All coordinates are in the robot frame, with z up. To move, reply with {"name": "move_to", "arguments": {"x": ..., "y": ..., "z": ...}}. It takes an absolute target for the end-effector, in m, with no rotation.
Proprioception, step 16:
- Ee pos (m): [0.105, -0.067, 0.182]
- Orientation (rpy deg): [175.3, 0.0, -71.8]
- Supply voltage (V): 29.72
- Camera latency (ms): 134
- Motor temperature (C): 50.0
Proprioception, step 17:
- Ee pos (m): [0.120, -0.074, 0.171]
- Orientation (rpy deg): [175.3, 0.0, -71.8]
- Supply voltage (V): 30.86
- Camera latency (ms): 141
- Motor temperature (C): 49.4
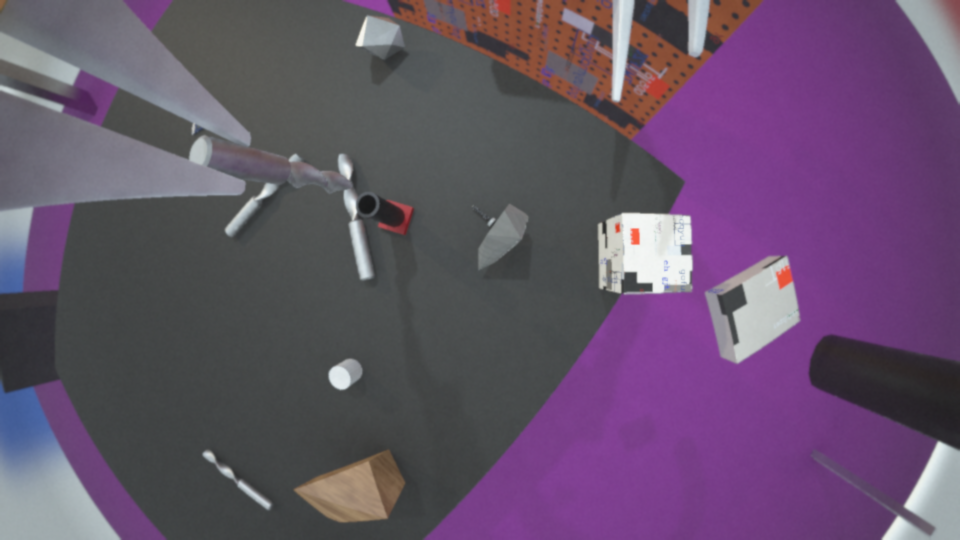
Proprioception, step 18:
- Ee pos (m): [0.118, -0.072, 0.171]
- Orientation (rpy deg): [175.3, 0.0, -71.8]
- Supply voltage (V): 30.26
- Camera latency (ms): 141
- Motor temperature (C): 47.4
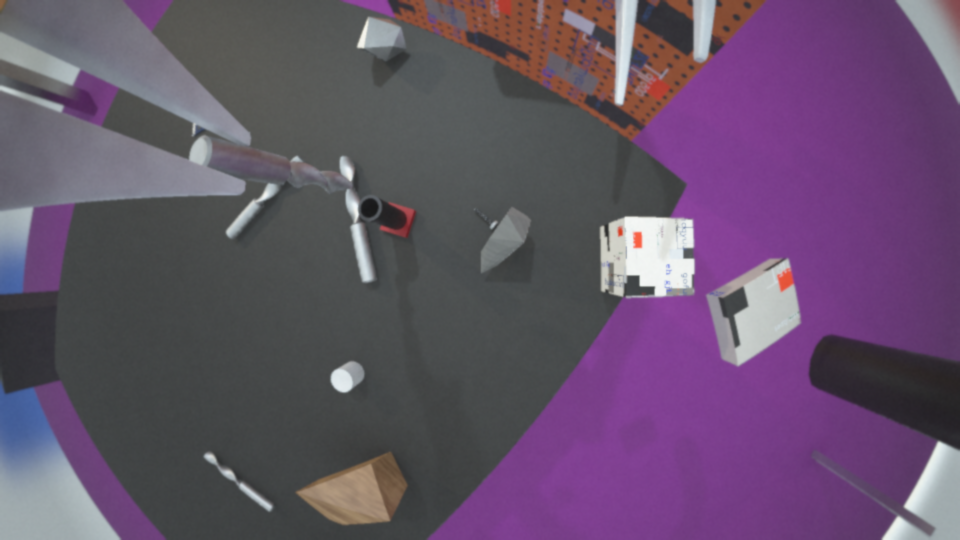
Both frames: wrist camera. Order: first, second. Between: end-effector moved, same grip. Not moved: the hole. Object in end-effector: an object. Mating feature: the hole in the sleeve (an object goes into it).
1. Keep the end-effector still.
{"name": "move_to", "arguments": {"x": 0.118, "y": -0.072, "z": 0.171}}

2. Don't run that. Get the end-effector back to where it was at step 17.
{"name": "move_to", "arguments": {"x": 0.120, "y": -0.074, "z": 0.171}}
